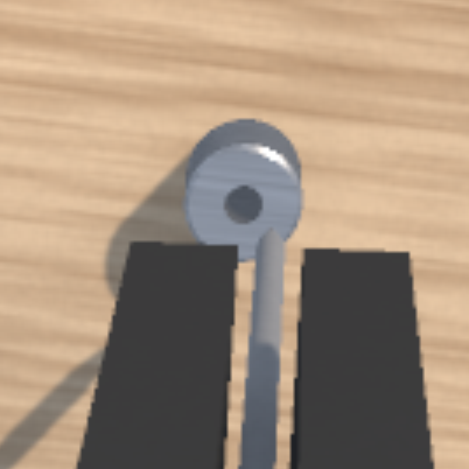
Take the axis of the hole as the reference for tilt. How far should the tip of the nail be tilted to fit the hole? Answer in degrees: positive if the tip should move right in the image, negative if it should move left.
-2°
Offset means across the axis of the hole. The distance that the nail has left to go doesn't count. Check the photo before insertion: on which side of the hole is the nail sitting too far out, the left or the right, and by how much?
The right, 2.1 mm
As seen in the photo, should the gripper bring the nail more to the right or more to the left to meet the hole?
It should bring it more to the left.
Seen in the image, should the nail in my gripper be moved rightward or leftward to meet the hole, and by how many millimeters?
Leftward, 2.1 mm
